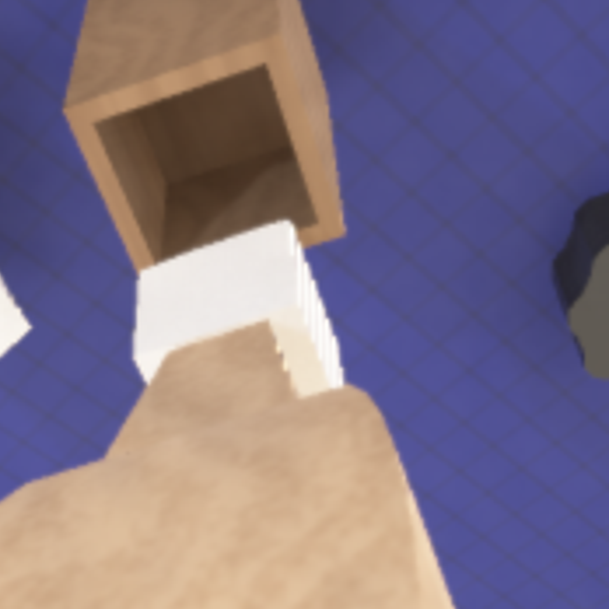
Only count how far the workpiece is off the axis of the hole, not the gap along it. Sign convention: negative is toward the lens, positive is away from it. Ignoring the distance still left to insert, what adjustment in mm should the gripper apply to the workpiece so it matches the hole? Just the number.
-12.4

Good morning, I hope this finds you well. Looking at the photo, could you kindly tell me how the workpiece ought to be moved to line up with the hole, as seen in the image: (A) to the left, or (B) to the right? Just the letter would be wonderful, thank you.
A

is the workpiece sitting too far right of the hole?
yes

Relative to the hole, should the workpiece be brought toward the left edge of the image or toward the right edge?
It should be brought toward the left edge.
